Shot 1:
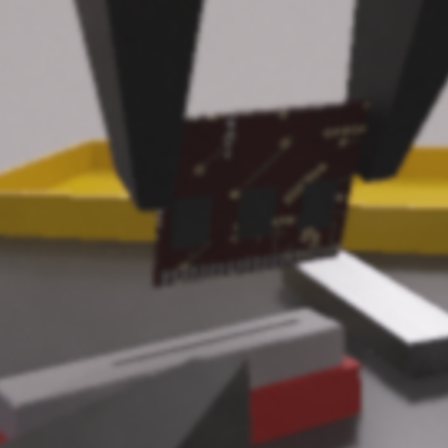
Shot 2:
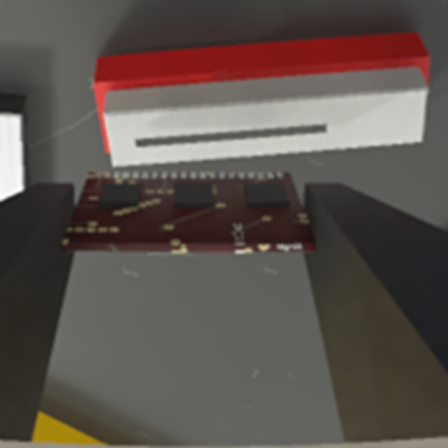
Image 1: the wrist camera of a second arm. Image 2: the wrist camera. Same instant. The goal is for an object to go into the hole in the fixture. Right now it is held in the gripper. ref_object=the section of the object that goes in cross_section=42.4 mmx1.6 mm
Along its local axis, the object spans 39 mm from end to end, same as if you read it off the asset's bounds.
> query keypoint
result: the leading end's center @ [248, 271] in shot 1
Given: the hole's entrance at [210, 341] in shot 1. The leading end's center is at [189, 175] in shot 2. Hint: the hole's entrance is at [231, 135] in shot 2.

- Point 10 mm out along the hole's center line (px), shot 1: [207, 296]
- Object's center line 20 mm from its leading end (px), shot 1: [259, 191]
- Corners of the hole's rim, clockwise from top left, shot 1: [110, 362], [295, 318], [301, 321], [115, 366]
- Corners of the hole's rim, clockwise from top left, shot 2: [134, 138], [327, 123], [326, 132], [136, 147]
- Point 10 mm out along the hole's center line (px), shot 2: [233, 164]
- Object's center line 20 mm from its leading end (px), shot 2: [189, 208]
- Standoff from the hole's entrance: 13.7 mm
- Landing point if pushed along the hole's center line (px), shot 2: [188, 136]
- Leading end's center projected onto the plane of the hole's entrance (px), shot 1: [252, 333]
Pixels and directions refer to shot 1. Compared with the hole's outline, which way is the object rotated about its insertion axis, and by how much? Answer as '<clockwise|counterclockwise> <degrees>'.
clockwise 5.1
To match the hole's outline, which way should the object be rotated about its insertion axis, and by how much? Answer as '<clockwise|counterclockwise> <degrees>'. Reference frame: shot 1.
counterclockwise 5.1
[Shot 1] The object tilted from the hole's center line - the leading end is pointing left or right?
Left
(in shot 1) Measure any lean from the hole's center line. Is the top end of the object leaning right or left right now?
Right
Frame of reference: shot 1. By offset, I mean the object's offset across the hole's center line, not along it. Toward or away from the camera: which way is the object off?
Away from the camera
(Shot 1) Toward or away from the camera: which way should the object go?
Toward the camera
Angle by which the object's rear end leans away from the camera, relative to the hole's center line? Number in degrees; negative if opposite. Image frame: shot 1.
-20.0
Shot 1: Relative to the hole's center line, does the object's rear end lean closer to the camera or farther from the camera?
Closer
